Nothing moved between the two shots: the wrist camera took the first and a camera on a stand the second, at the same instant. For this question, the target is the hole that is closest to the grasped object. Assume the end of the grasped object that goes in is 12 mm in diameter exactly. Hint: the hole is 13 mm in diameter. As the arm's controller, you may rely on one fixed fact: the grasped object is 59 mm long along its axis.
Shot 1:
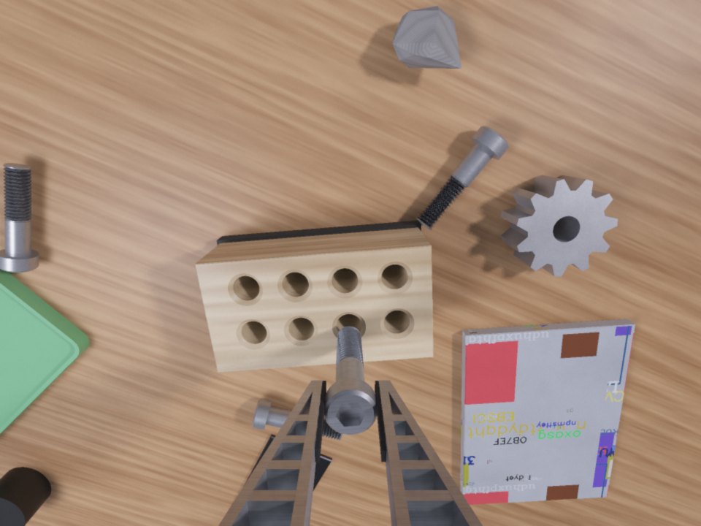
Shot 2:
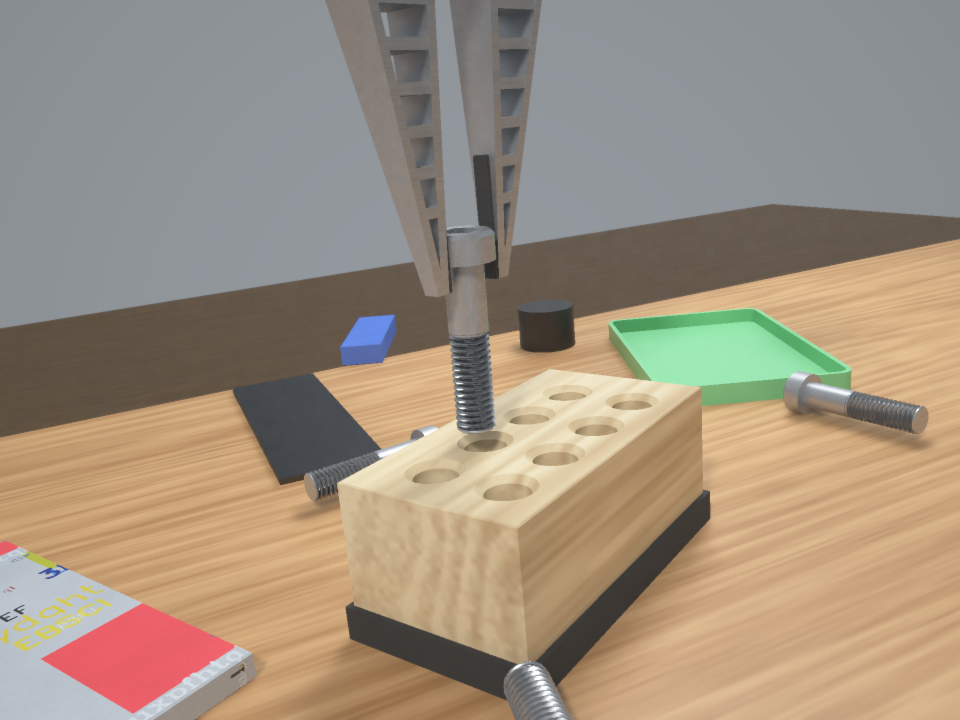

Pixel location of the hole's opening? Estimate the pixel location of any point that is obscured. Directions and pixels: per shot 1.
(349, 327)
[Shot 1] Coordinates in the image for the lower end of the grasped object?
(349, 336)
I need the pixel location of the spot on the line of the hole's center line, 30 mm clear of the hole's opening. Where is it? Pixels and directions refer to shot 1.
(348, 359)
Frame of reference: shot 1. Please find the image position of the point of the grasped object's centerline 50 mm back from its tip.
(350, 398)
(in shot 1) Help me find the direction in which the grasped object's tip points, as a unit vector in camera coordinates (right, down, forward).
[-0.01, -0.28, 0.96]
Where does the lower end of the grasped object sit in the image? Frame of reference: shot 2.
(476, 427)
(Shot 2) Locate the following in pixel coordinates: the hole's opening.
(485, 441)
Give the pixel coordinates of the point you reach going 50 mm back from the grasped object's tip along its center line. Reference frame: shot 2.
(463, 262)
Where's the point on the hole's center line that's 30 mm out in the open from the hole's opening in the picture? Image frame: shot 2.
(476, 344)
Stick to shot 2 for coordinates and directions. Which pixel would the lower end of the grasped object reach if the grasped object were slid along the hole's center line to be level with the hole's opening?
(477, 439)
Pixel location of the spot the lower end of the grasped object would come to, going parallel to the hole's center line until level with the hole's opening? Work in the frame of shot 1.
(349, 332)
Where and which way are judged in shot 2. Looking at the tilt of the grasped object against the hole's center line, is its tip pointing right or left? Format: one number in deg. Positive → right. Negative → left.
-1
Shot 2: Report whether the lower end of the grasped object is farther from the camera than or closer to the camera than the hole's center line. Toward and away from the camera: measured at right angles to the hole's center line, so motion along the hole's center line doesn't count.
Farther
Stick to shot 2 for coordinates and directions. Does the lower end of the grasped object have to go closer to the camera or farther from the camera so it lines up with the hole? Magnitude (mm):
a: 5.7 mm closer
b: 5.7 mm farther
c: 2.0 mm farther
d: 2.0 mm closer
d
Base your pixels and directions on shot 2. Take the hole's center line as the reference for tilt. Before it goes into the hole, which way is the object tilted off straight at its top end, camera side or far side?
Camera side
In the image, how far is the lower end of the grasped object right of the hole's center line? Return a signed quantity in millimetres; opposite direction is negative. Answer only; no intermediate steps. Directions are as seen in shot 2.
-2.3
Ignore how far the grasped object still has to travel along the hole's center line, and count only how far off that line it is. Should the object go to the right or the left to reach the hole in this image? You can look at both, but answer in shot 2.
The right
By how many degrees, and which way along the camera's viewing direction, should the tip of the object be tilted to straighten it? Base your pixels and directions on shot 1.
2° toward the camera
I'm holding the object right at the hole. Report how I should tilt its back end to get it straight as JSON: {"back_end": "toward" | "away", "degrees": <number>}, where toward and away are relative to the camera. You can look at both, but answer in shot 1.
{"back_end": "away", "degrees": 2}
